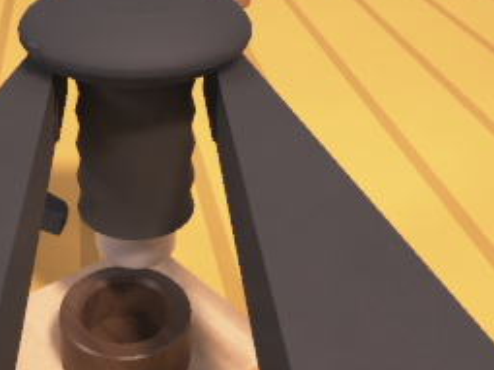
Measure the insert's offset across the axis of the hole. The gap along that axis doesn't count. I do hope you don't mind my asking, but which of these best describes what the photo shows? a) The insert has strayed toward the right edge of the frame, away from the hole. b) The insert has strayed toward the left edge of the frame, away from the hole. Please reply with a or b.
a

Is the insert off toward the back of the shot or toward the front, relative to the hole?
Toward the back
